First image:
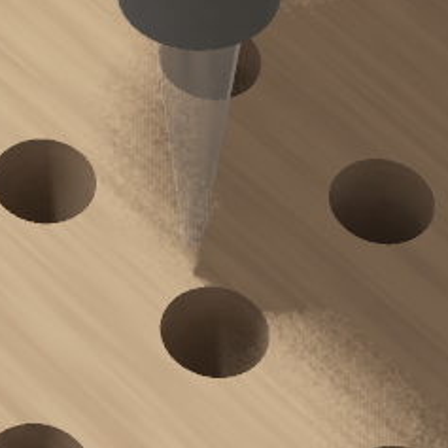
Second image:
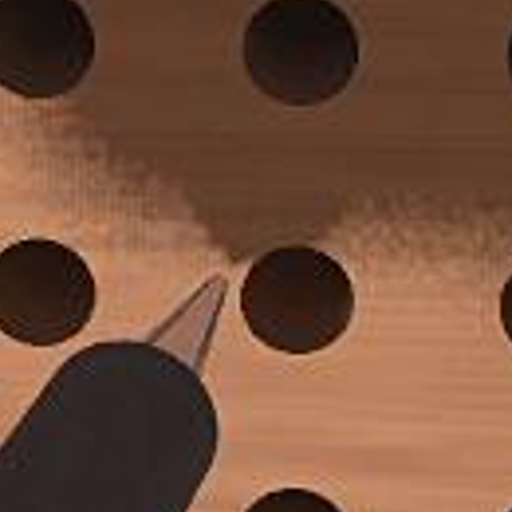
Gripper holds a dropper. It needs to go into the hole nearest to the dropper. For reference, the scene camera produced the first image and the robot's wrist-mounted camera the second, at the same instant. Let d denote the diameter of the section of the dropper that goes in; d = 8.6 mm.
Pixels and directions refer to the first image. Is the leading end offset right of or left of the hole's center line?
left
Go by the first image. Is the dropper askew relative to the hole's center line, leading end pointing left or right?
right
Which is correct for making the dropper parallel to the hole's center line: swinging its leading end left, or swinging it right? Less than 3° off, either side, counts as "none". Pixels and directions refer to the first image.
left
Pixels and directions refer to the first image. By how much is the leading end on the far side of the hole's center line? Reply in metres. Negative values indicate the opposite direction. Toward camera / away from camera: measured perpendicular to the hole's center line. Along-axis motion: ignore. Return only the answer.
0.006
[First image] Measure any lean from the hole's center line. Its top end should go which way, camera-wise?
Toward the camera.
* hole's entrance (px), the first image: (214, 331)
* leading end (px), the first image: (192, 241)
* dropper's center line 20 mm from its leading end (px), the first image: (196, 97)
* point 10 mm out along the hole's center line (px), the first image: (227, 271)
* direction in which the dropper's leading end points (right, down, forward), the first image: [0.07, 0.68, 0.73]
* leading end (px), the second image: (218, 283)
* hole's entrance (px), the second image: (297, 300)
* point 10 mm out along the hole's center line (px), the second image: (290, 339)
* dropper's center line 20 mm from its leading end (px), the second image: (167, 364)
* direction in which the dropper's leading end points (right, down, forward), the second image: [0.18, -0.23, 0.96]
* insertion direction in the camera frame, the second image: [0.05, -0.24, 0.97]
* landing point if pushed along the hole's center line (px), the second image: (223, 265)
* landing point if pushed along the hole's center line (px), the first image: (187, 270)
